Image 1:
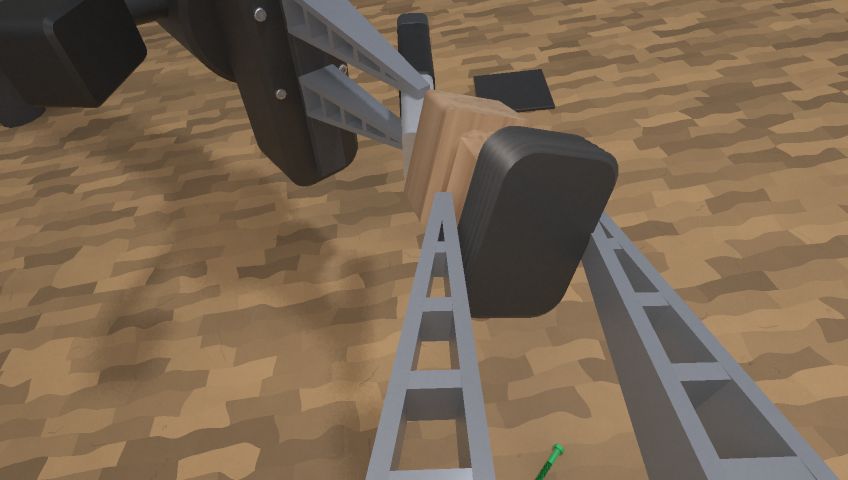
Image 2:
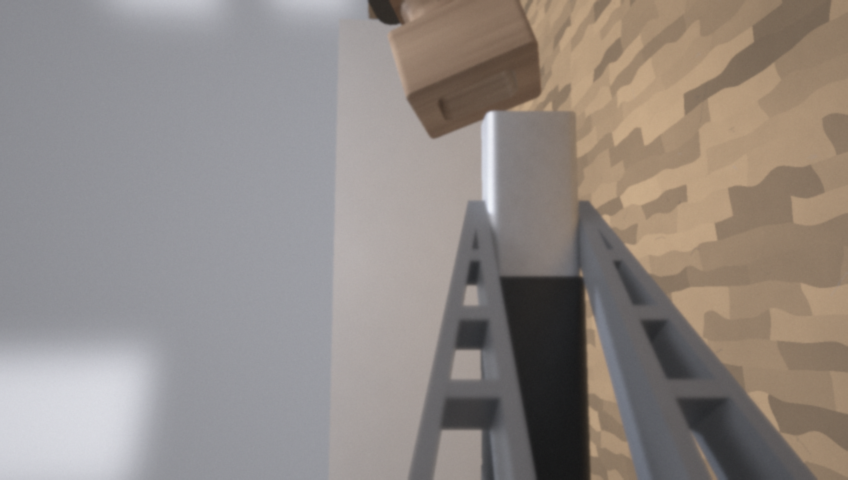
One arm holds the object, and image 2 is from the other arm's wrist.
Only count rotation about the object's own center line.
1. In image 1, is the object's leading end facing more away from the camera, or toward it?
away
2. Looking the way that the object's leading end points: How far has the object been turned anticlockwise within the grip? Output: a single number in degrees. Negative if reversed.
-12
